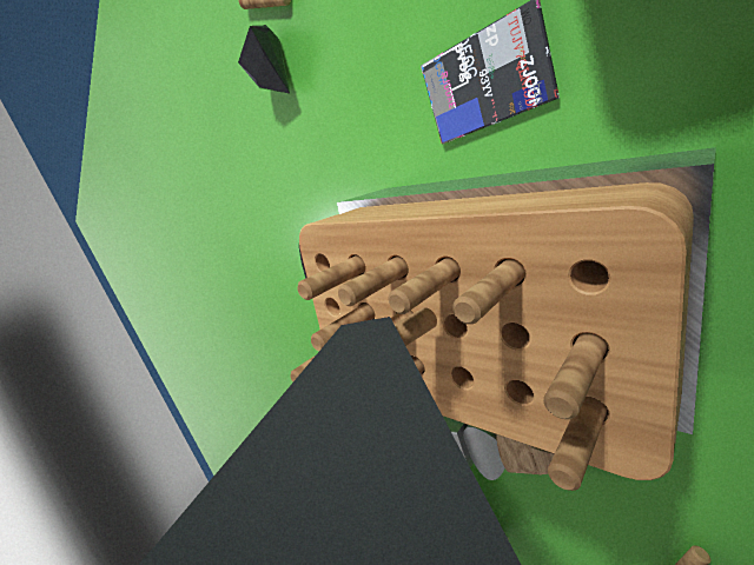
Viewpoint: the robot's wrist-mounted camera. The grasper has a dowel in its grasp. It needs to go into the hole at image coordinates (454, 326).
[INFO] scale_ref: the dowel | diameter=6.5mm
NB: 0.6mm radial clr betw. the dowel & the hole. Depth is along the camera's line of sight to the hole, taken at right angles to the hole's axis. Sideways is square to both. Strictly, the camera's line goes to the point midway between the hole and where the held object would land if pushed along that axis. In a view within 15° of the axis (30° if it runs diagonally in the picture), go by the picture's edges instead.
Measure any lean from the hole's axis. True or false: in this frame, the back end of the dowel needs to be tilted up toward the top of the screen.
False
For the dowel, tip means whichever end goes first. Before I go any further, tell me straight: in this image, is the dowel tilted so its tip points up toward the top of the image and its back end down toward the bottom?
No
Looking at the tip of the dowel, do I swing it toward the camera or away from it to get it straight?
Away
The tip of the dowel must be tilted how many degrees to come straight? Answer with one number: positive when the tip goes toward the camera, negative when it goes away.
-4°
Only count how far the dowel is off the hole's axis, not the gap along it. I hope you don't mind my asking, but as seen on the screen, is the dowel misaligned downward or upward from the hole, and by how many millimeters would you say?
Upward, 7 mm
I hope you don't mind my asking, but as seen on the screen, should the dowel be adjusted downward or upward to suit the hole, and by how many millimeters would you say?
Downward, 7 mm
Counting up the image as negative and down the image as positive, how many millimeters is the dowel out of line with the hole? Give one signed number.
-7 mm
